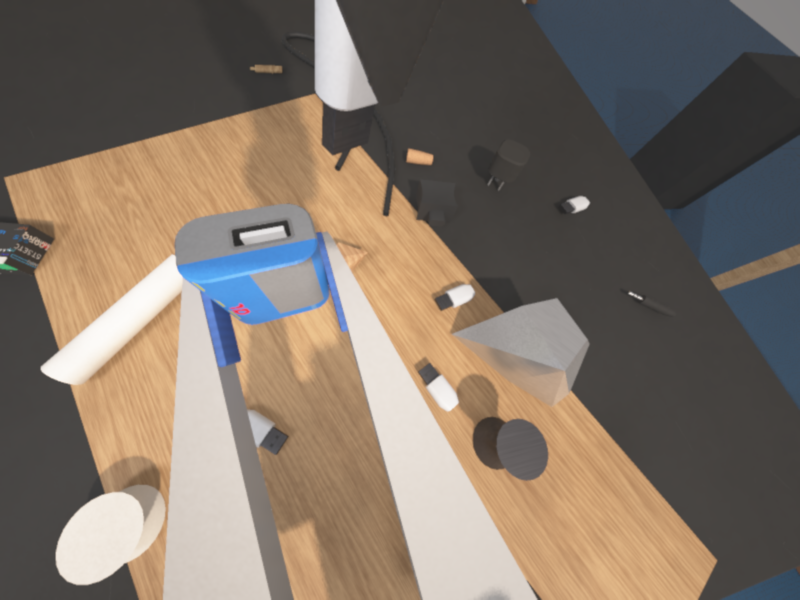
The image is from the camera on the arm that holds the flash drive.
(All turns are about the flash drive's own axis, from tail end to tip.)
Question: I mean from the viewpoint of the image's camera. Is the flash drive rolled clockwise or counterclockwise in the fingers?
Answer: counterclockwise
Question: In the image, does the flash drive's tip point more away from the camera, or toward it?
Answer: away
